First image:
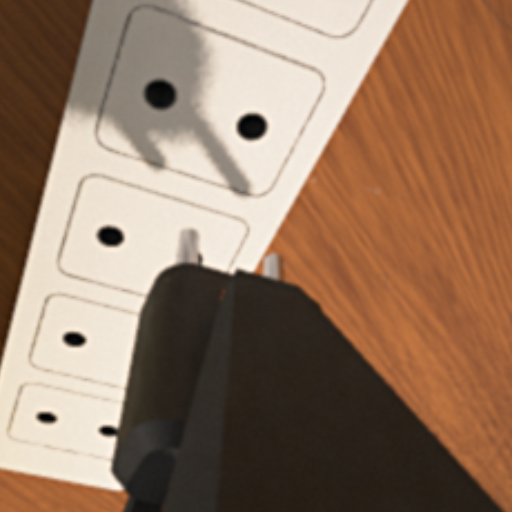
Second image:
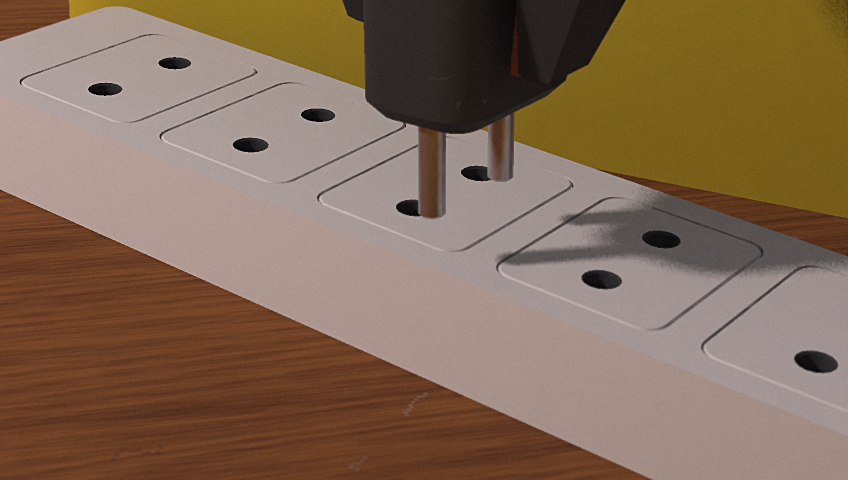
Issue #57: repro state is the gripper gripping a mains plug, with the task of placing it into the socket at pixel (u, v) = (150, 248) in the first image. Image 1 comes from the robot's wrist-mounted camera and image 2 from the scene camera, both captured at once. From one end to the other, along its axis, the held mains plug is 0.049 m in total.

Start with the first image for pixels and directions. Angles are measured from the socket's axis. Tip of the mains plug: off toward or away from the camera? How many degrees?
Toward, 4.4°
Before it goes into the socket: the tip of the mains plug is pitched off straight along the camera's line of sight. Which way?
Toward the lens
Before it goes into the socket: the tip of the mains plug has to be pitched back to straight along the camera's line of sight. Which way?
Away from the lens
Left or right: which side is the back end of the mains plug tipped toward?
Left
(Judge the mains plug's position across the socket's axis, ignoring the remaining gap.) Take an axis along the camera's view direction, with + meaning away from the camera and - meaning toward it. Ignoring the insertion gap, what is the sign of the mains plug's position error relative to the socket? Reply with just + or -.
-
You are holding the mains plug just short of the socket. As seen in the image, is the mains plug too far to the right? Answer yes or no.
Yes
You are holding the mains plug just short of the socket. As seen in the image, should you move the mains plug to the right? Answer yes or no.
No
